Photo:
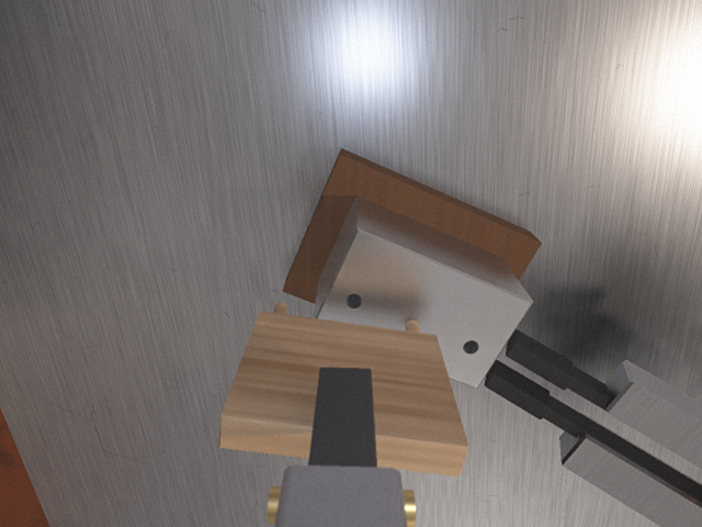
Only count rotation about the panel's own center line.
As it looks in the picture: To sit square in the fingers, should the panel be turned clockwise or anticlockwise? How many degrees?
anticlockwise, 7°
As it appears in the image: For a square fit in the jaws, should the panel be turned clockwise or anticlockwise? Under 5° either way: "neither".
anticlockwise
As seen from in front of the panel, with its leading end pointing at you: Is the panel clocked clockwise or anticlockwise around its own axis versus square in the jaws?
anticlockwise
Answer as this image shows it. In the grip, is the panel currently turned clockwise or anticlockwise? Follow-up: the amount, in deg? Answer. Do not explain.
clockwise, 7°
